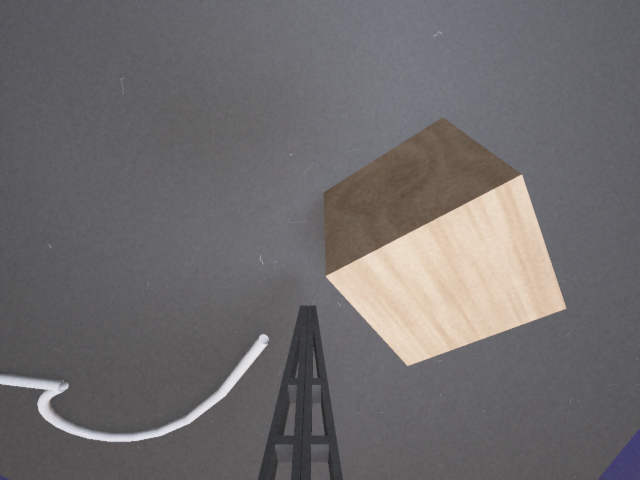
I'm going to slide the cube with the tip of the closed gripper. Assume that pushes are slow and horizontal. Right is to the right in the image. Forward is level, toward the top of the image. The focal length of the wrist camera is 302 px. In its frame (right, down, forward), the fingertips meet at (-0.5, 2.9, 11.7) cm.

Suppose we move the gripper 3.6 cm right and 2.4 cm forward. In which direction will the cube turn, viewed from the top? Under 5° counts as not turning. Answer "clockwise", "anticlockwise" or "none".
none

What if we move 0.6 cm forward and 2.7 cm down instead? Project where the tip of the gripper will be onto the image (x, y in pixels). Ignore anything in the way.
(310, 259)

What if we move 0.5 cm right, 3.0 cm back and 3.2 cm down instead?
(321, 305)

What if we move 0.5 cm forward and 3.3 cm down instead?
(310, 253)

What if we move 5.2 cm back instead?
(310, 386)
